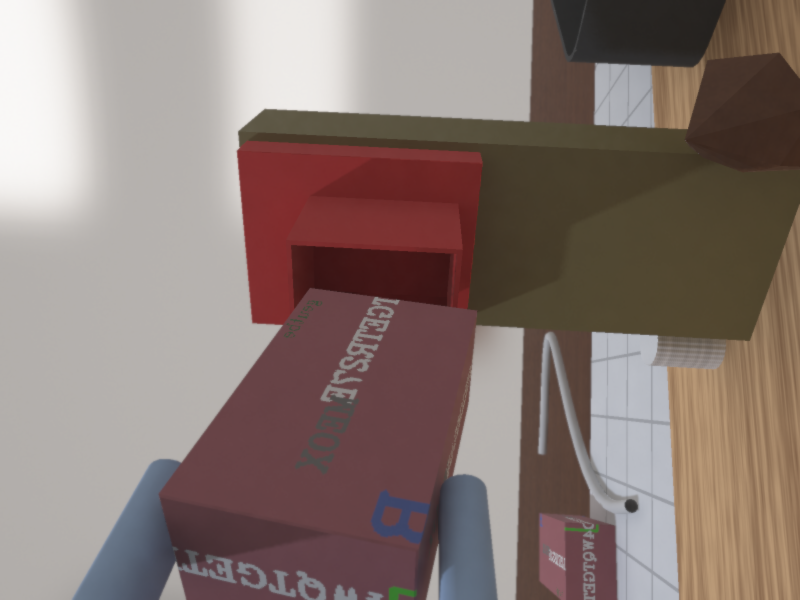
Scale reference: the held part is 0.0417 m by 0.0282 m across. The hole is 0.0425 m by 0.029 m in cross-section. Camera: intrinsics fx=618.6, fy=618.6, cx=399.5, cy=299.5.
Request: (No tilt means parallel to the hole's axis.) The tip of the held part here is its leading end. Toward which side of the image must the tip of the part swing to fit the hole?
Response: Left

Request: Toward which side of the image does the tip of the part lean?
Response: Right

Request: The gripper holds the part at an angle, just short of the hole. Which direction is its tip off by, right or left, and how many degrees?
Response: Right, 10 degrees

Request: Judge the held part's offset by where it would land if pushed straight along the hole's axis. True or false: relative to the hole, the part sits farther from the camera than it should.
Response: True

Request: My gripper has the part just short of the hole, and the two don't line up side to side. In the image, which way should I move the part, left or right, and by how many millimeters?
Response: Left, 6.5 mm

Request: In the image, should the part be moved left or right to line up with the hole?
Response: Left

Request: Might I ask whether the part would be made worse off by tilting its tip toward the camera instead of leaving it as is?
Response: Yes

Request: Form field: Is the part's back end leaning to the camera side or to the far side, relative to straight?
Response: The back end leans 3° to the far side.

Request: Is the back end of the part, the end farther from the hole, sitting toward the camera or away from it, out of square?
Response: Away from it
